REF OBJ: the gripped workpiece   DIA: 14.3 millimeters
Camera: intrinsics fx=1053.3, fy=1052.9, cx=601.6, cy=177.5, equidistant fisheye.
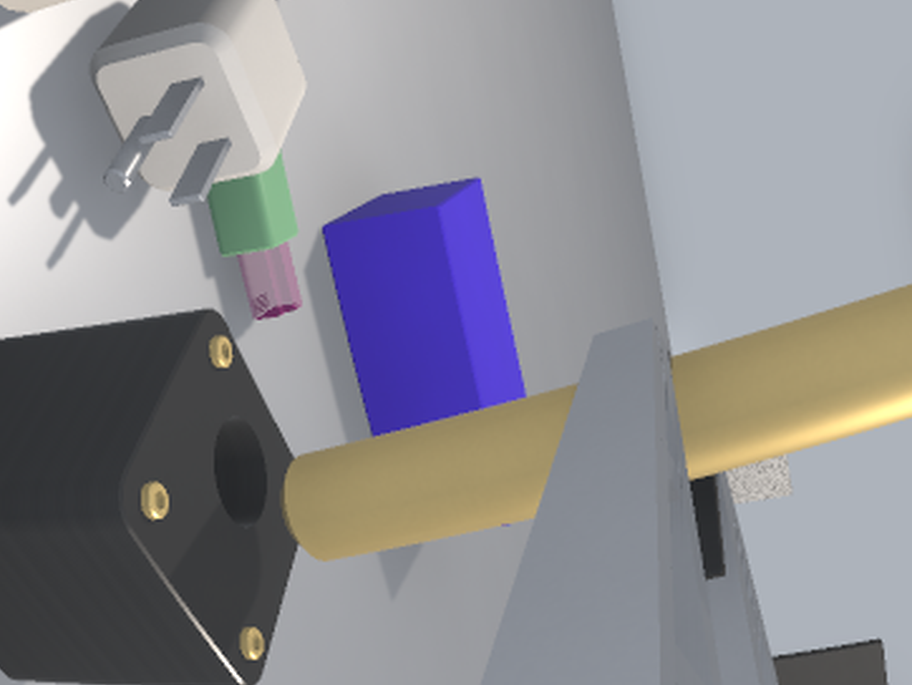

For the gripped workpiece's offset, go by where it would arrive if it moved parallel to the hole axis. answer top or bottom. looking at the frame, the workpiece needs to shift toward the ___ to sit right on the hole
top
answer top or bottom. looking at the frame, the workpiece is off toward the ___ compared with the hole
bottom
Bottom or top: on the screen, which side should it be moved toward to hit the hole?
top
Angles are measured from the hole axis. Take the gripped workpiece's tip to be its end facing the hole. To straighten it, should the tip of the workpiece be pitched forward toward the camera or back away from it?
The tip should be pitched forward toward the camera.
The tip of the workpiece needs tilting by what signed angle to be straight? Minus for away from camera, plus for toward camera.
+8°
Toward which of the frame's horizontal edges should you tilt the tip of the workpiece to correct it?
Toward the top edge
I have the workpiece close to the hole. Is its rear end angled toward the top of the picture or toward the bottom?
Top
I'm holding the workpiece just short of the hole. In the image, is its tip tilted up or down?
Down
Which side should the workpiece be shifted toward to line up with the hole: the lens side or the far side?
the lens side
